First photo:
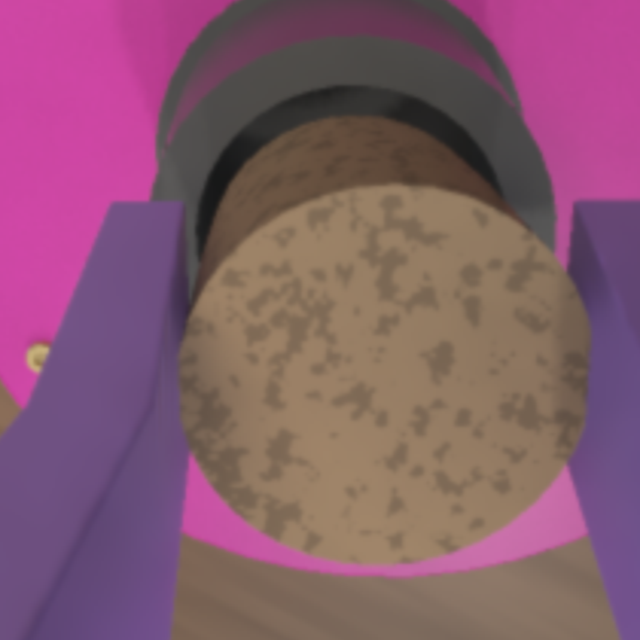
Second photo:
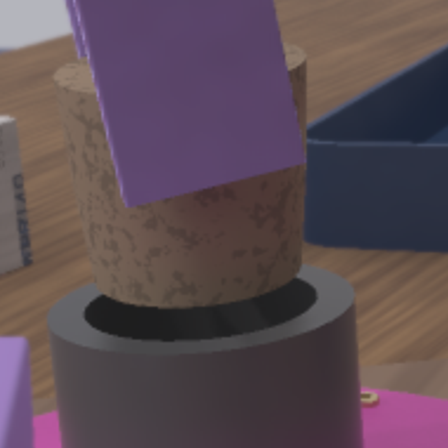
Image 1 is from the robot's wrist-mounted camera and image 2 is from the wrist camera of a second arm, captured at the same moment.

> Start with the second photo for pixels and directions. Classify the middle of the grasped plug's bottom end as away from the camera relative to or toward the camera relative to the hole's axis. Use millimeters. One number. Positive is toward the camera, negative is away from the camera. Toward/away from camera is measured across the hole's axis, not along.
-0.1
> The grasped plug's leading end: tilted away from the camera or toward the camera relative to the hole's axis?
away
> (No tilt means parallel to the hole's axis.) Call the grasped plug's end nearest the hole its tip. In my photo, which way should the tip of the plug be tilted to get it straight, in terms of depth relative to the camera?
Toward the camera
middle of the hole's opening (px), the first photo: (351, 236)
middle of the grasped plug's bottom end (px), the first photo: (352, 252)
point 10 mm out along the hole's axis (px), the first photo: (356, 272)
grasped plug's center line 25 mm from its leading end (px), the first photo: (380, 359)
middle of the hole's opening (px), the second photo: (200, 302)
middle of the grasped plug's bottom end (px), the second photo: (197, 270)
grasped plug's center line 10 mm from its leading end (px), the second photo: (191, 202)
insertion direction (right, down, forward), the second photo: [0.08, 0.96, 0.28]
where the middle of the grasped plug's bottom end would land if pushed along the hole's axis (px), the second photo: (200, 302)
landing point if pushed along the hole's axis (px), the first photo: (350, 236)
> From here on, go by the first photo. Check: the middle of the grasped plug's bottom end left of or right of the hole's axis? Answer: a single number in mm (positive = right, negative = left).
-0.1
